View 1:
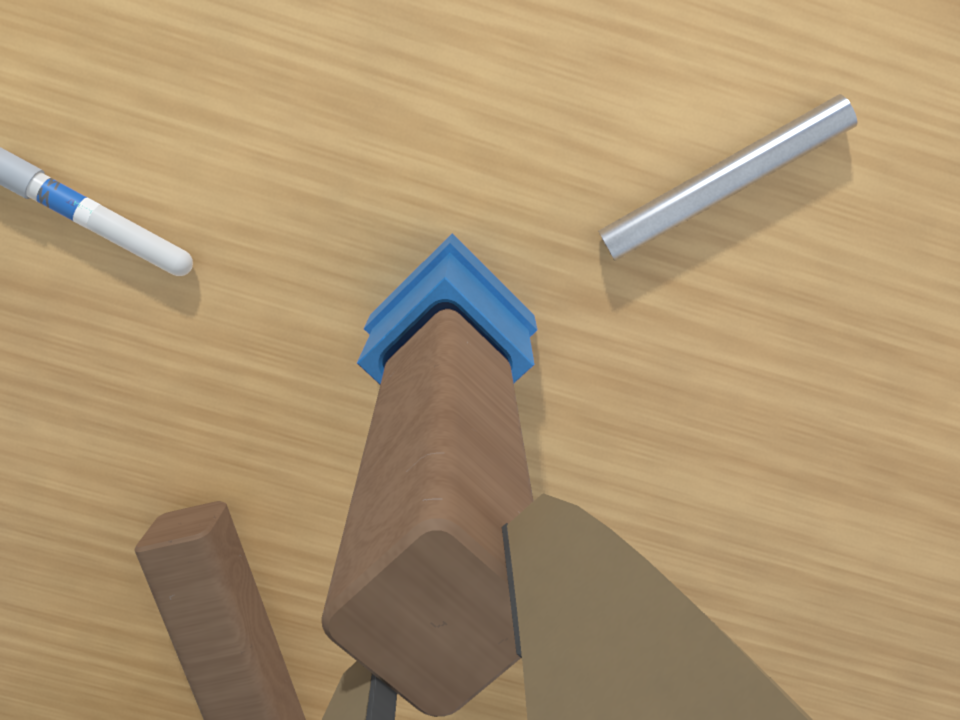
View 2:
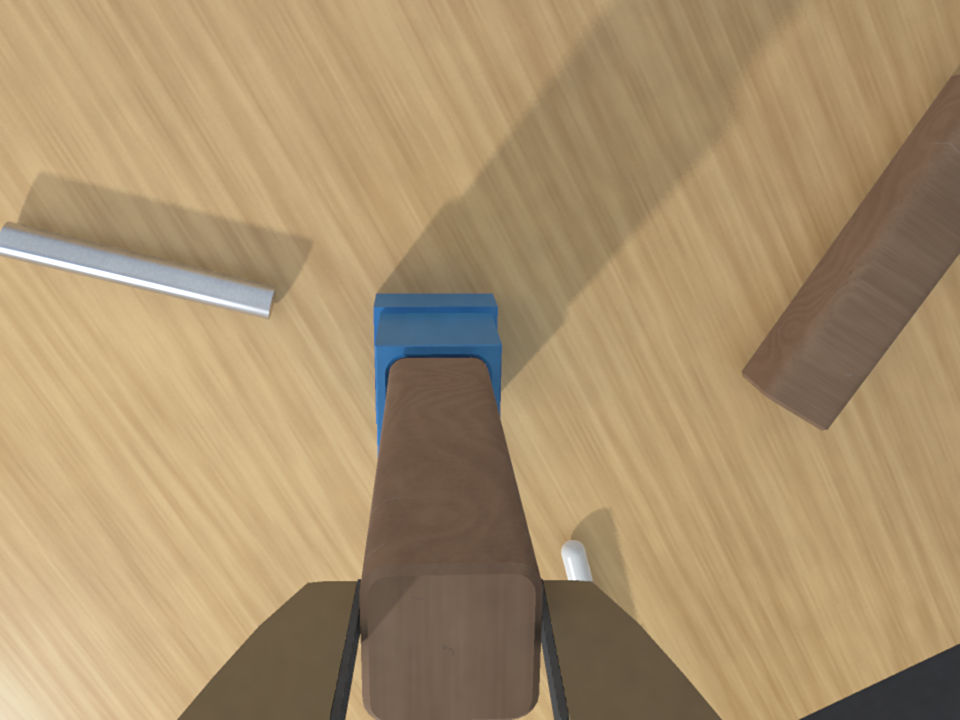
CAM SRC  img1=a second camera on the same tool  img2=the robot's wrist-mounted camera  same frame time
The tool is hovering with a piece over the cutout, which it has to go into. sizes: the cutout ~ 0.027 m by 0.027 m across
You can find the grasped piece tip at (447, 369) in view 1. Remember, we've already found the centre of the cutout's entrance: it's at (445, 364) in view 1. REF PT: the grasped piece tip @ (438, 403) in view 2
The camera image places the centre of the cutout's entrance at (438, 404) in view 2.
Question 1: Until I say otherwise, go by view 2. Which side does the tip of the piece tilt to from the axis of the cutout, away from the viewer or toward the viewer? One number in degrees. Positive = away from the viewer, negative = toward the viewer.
2

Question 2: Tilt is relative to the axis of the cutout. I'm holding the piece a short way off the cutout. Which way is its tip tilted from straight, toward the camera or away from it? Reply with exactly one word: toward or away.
away

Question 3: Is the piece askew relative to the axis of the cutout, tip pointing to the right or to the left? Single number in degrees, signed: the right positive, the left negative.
0

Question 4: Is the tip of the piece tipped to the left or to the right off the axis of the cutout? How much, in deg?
0 degrees

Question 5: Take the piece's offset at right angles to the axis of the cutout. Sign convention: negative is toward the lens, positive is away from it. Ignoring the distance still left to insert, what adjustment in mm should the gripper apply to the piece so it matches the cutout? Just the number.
1.0

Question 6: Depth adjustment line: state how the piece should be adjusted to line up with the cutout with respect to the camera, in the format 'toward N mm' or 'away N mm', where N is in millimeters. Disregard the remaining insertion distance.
away 1.0 mm
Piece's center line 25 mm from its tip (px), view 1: (446, 403)
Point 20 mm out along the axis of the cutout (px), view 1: (441, 389)
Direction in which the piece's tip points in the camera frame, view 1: [-0.02, -0.31, 0.95]
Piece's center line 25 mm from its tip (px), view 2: (440, 436)
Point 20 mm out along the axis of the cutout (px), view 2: (440, 432)
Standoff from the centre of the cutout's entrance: 2.0 mm
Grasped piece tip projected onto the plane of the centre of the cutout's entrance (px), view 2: (438, 401)
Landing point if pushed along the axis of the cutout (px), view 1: (448, 367)
